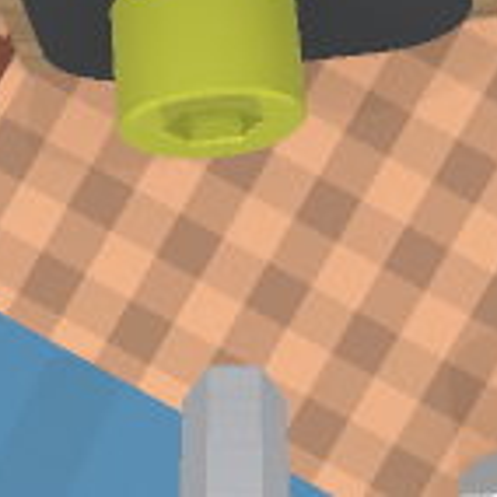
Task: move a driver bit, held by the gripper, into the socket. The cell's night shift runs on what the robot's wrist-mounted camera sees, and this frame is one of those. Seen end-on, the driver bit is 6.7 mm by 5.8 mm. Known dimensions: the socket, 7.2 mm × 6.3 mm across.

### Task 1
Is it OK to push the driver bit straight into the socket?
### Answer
No. Tilt the driver bit's rear end 4° to the right and 32° further from the camera, pivoting on its tip. Twist it 6° anticlockwise, as seen from its rear end. Then guide it straight in.
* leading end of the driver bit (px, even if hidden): (234, 395)
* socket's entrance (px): (213, 127)
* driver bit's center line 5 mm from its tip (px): (234, 455)
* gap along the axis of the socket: 18 mm
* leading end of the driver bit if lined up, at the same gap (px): (236, 395)
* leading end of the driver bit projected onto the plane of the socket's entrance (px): (211, 127)
